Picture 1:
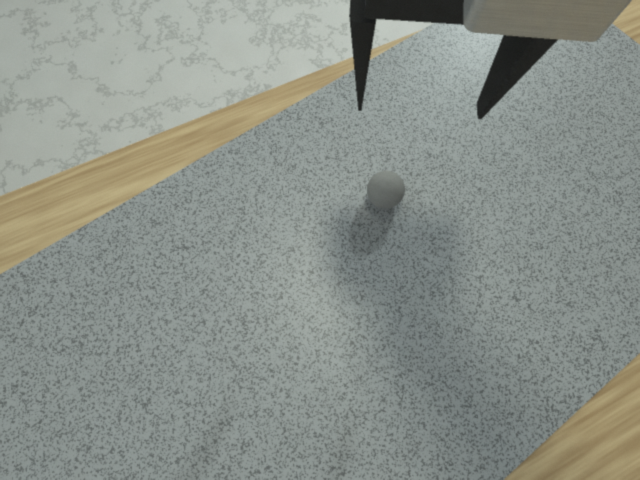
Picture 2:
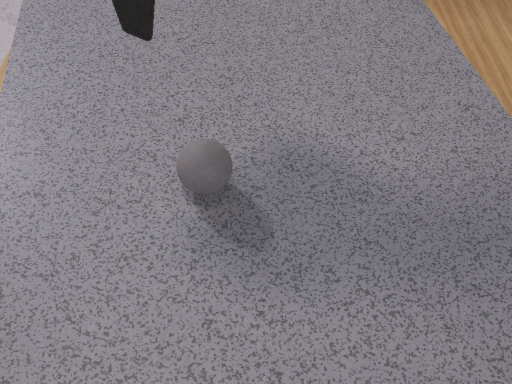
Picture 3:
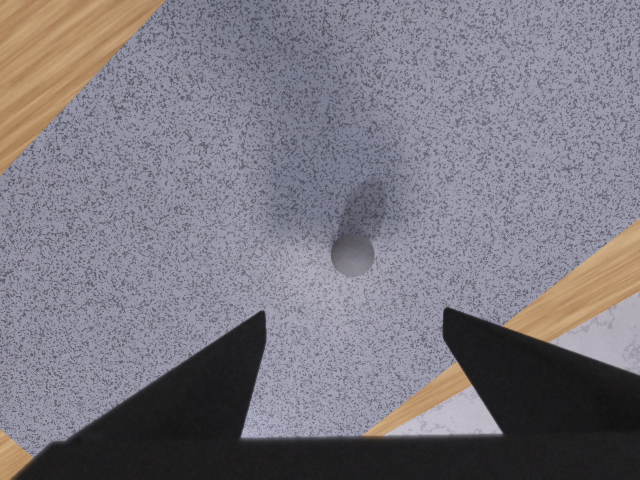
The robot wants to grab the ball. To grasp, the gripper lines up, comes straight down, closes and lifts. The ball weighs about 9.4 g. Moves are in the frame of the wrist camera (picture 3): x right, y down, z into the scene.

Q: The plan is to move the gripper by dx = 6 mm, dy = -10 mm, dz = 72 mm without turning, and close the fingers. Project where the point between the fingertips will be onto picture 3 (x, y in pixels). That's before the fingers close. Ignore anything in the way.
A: [351, 279]

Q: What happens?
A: The fingers miss it, and close on air.

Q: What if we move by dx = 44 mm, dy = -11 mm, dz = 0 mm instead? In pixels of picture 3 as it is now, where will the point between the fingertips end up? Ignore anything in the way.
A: [458, 299]

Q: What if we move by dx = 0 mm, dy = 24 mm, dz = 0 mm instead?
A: [354, 381]

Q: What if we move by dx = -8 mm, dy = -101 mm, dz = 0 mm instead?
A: [334, 86]

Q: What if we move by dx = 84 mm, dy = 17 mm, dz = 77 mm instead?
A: [465, 318]
